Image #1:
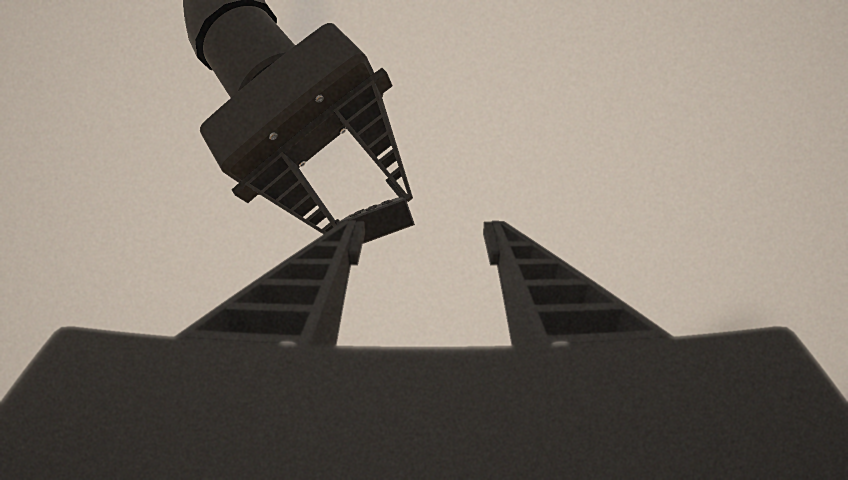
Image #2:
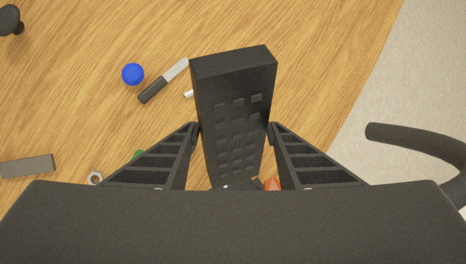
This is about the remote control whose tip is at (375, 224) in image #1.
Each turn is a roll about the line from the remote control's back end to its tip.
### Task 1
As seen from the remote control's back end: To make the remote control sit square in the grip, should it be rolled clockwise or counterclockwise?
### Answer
Clockwise

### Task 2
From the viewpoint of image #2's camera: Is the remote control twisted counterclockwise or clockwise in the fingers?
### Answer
Counterclockwise

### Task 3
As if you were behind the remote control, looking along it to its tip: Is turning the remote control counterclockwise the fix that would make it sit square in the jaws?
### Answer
No

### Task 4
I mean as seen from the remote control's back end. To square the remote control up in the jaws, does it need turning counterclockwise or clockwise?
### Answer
Clockwise
